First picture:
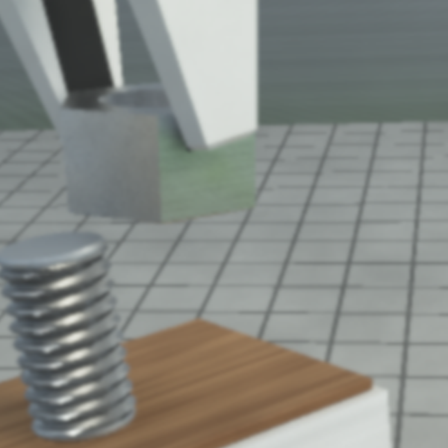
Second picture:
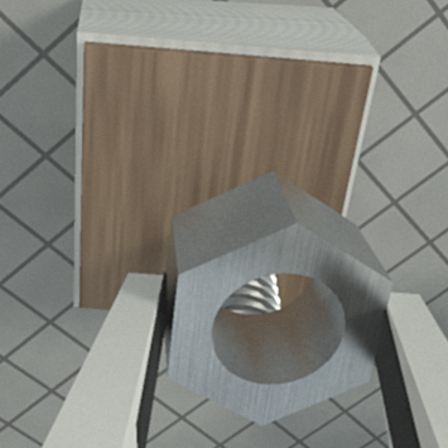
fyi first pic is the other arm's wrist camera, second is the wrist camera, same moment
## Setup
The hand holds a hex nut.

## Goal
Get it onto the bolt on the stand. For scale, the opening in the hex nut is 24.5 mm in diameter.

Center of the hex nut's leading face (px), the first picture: (162, 198)
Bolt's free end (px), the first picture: (49, 245)
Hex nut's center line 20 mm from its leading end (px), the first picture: (158, 99)
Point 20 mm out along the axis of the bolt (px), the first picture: (28, 144)
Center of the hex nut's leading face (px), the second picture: (257, 266)
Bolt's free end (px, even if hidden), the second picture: (237, 350)
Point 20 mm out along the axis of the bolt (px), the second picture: (242, 424)
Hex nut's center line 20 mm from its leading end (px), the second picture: (278, 329)
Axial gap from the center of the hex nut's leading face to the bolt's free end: 3.7 mm
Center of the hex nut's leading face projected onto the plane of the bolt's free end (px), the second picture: (256, 255)
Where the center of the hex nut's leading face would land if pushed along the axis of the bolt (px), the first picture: (164, 215)
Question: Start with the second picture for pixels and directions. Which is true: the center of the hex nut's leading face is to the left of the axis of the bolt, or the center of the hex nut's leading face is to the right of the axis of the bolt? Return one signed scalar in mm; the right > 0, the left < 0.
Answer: +6.4
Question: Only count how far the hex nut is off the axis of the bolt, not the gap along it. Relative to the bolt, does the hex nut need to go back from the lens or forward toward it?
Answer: Back from the lens, 26.7 mm.
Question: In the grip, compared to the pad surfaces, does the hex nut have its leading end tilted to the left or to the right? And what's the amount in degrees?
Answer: Left, 10°
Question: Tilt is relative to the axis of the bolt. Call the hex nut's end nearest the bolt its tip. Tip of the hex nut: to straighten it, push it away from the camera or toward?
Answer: Toward
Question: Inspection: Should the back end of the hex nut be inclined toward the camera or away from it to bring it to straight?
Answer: The back end should be inclined 3° away from the camera.
